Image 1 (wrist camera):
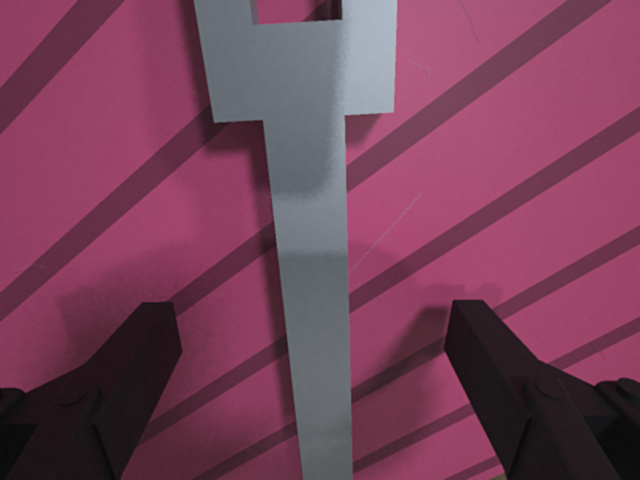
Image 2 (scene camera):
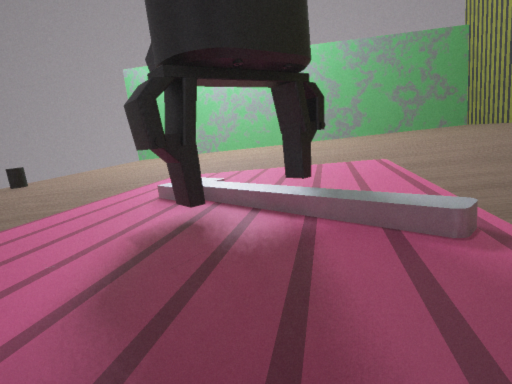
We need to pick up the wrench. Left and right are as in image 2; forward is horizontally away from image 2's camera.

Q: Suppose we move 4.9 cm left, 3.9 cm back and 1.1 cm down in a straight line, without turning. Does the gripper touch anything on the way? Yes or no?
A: Yes
